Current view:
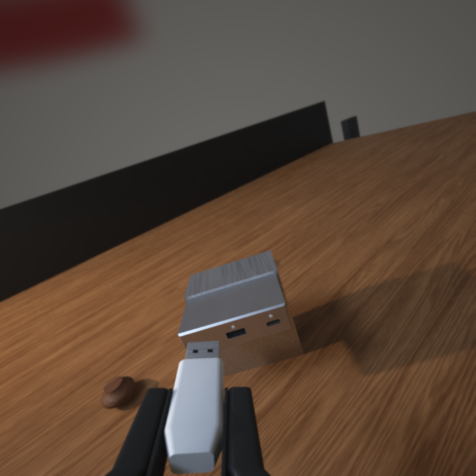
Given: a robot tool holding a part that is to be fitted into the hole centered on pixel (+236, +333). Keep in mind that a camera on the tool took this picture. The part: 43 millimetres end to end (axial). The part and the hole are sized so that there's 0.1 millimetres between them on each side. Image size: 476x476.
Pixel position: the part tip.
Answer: (204, 346)
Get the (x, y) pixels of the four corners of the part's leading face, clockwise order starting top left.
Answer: (188, 341), (219, 340), (220, 350), (188, 351)
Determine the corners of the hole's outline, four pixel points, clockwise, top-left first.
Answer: (225, 333), (244, 327), (246, 333), (227, 339)
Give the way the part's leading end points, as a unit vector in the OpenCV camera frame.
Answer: [-0.05, -0.27, 0.96]
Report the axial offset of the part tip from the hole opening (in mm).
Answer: 55.0
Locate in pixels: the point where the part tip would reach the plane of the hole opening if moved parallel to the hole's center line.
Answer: (213, 278)
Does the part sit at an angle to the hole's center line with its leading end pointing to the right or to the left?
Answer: Left
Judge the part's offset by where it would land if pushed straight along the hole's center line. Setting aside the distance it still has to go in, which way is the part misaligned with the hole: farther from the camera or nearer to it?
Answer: Nearer
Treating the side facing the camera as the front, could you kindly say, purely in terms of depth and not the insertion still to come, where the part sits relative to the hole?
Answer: In front of it
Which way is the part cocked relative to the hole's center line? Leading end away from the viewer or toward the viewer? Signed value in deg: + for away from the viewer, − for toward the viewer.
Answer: 4
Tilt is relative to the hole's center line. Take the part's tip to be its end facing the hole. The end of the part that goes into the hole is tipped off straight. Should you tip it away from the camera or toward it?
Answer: toward
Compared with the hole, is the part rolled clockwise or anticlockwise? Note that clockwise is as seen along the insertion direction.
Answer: Clockwise
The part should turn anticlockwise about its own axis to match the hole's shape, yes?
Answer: Yes
